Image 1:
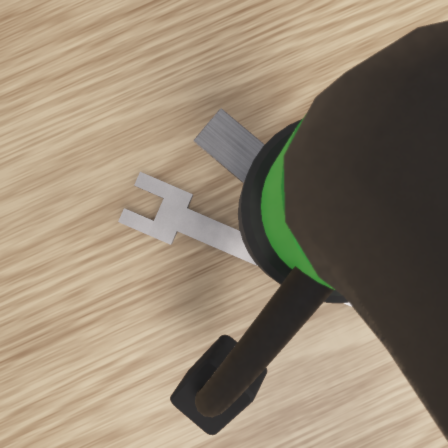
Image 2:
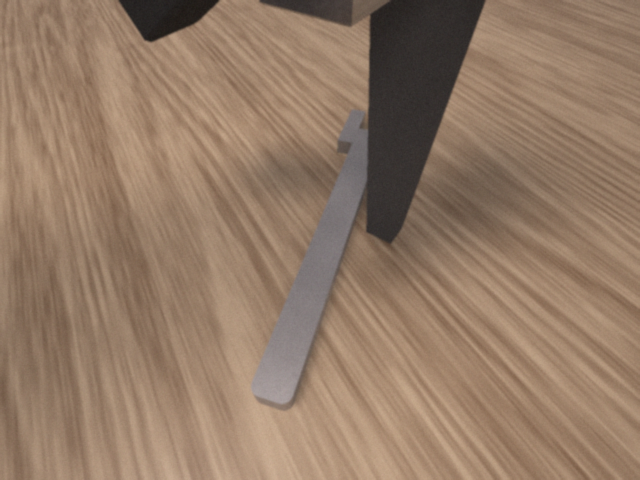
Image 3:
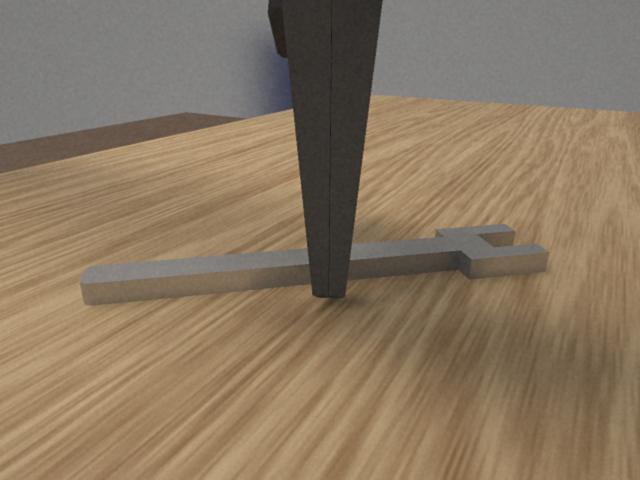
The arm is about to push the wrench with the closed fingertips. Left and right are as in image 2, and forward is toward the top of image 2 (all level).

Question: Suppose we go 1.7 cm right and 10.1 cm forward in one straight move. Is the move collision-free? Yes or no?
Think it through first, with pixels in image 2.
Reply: Path of the gripper's tip: (383, 232) to (392, 122)
Height above the table: 0.5 cm to 0.5 cm
After 5.8 cm, a finger hits the wrench at (384, 147).
Answer: No
